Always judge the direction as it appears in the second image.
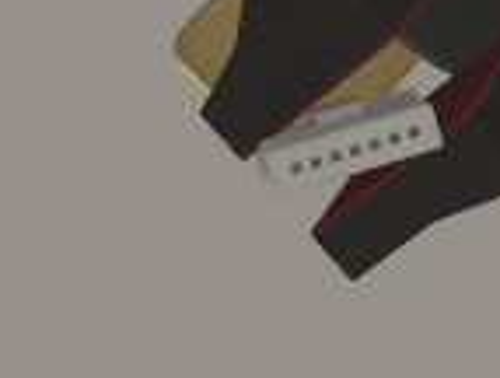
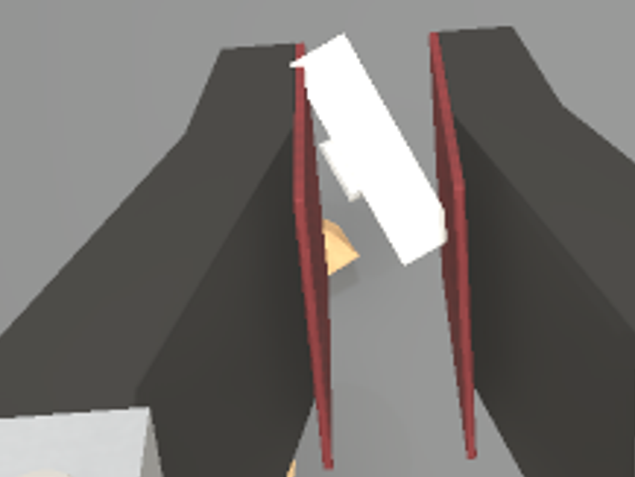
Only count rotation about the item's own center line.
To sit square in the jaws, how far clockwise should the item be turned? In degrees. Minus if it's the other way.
25

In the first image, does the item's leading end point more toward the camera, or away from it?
Toward
